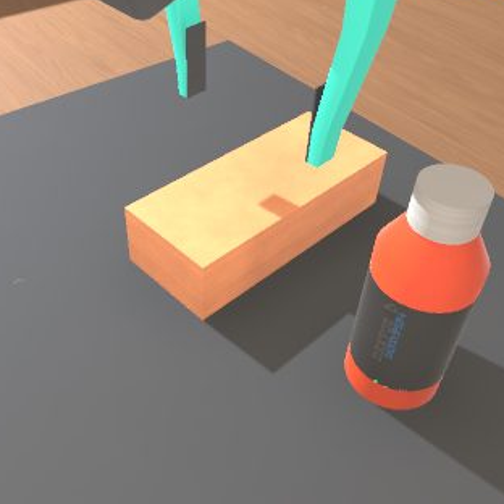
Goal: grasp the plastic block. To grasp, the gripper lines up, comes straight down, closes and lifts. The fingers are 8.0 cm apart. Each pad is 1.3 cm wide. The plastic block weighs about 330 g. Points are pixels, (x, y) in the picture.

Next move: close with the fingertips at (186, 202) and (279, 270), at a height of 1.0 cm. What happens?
It's held firmly, and lifts cleanly.
